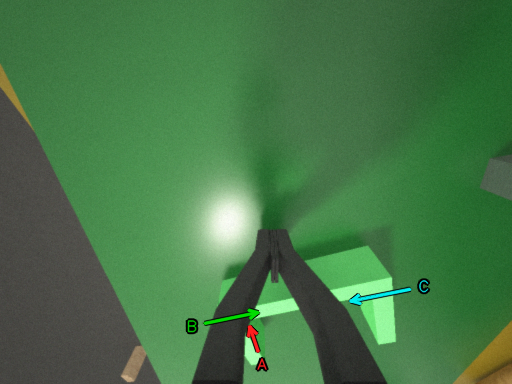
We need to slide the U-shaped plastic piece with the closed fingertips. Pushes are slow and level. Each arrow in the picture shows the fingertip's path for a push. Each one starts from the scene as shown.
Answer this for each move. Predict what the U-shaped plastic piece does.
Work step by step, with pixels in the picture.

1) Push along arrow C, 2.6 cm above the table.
Center of mass: (301, 300)
Path: (409, 289) to (351, 301)
Looking along the push, its line passes 0.1 cm left of the center of mass.
That leaves almost no lever to turn it.
Answer: It slides along with almost no turn.

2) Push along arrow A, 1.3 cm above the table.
Center of mass: (301, 300)
Path: (257, 351) to (249, 327)
Looking along the push, its line passes 5.9 cm left of the center of mass.
Pushing on the left turns it clockwise.
Answer: It slides, and turns clockwise by about 15° (seen from above).
